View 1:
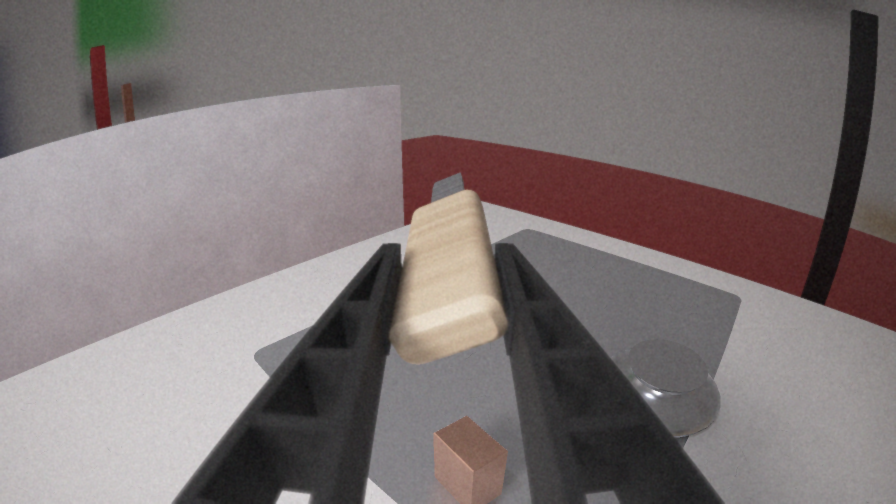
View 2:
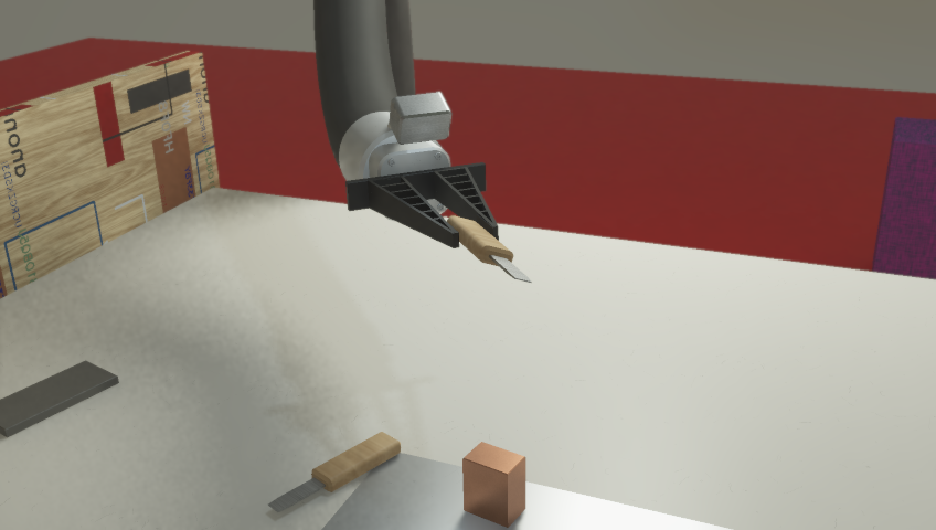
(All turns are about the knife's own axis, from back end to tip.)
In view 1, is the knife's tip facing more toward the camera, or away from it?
Away

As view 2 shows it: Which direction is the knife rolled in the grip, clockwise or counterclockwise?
Clockwise

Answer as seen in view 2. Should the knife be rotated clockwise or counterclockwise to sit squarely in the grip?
Counterclockwise
